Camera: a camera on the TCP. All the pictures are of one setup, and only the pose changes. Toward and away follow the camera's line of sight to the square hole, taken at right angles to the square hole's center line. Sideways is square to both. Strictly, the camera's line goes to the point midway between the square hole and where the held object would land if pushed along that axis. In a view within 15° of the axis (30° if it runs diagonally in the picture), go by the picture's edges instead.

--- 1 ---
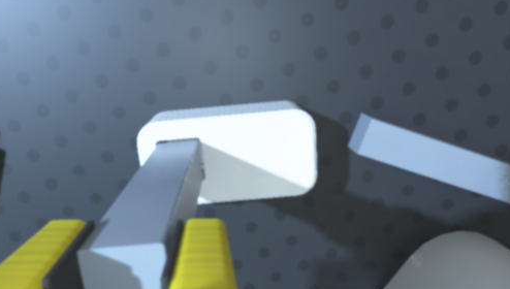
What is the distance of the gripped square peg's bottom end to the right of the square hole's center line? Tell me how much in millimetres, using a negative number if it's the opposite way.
0.0
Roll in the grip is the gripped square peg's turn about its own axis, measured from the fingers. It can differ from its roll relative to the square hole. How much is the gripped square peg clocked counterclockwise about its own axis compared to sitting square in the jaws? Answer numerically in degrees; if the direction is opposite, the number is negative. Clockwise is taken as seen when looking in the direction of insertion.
4.8

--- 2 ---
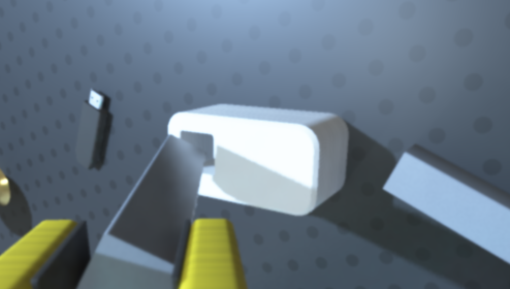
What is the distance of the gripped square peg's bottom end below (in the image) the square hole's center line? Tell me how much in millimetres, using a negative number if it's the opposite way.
0.6
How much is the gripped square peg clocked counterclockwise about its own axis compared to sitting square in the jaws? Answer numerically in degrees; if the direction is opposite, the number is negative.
-28.9

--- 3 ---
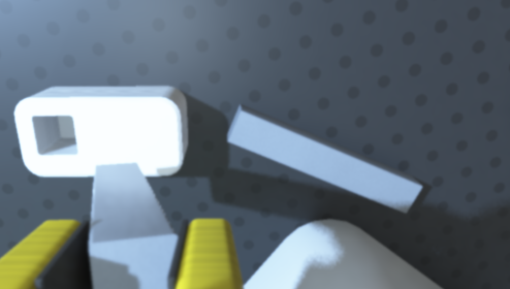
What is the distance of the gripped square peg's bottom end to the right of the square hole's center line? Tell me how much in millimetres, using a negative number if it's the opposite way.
27.2
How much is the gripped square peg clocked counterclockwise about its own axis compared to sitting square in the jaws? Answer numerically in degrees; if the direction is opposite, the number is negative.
1.3

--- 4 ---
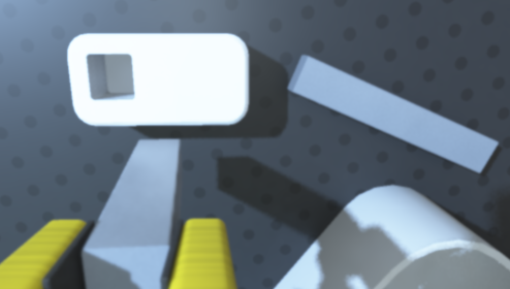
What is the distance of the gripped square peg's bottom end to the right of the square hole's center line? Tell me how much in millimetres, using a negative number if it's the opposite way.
16.7
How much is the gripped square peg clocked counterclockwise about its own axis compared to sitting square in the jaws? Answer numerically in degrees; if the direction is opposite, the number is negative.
0.0

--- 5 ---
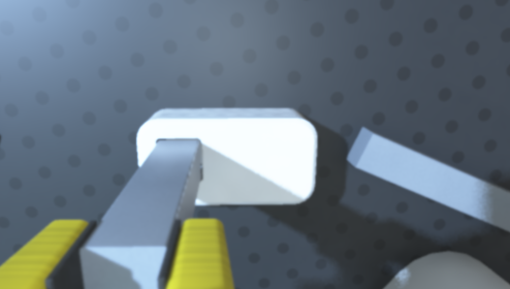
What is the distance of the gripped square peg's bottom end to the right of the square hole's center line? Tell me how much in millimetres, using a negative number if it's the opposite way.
0.0
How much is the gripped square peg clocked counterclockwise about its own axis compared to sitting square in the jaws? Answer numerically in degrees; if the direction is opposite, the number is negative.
0.0

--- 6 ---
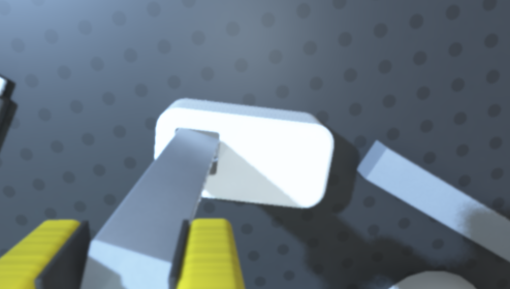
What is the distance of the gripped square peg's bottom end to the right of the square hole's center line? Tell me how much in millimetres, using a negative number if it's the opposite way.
-0.4
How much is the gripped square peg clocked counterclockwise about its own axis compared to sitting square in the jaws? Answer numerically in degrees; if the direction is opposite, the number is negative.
-18.2

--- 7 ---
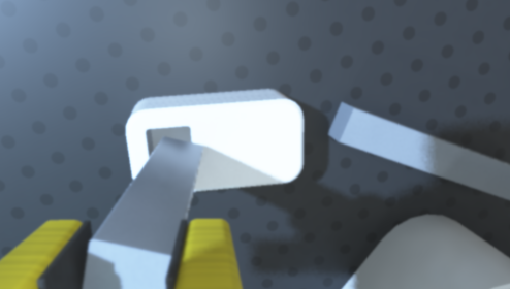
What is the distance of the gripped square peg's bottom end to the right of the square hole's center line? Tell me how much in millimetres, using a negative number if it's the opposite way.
3.0
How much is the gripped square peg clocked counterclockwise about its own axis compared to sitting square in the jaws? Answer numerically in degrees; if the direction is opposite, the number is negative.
-13.9
